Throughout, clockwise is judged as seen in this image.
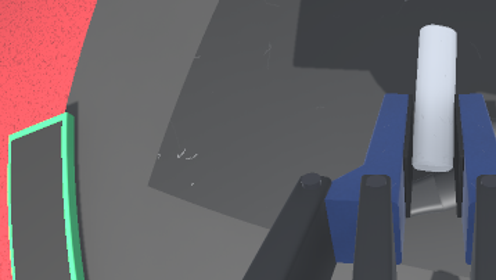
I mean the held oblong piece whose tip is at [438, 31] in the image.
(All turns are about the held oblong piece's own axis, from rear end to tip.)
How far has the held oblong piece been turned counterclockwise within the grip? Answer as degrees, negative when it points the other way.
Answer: -17
